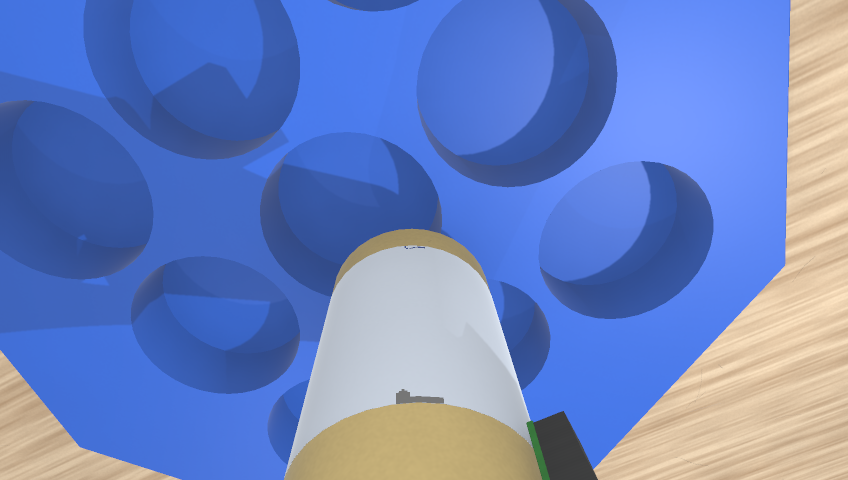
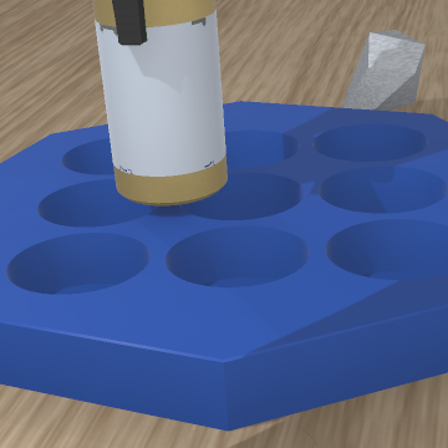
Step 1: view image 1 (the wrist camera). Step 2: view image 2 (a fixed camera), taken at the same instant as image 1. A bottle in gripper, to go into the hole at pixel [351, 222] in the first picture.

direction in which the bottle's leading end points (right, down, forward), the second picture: [0.07, 0.86, 0.51]
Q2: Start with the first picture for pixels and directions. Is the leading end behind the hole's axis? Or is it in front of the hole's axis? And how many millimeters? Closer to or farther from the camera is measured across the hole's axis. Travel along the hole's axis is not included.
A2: 19.6 mm behind
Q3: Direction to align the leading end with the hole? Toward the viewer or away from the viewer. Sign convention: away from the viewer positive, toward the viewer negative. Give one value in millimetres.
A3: -19.6
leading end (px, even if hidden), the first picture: (411, 296)
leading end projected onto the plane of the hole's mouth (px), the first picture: (411, 287)
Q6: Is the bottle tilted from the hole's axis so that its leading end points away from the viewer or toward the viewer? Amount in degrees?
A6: 0 degrees
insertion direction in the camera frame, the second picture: [0.06, 0.86, 0.50]
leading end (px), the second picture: (172, 186)
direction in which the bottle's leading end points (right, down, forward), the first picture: [-0.04, -0.41, 0.91]
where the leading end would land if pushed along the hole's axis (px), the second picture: (173, 197)
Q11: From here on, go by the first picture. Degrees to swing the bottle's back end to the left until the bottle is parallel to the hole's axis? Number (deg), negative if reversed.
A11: 0
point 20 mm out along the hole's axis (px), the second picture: (237, 148)
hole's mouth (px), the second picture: (240, 195)
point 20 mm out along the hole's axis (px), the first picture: (343, 252)
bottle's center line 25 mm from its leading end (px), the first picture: (412, 347)
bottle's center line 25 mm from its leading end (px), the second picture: (166, 127)
